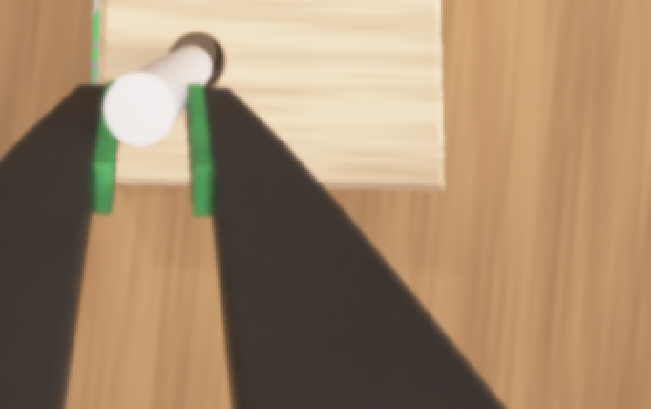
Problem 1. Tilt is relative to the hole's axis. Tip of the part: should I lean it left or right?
Left.
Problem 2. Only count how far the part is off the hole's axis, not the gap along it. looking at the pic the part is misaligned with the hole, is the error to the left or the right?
to the left
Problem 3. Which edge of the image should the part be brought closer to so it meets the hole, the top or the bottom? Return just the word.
top
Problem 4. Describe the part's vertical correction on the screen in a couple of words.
Move it up
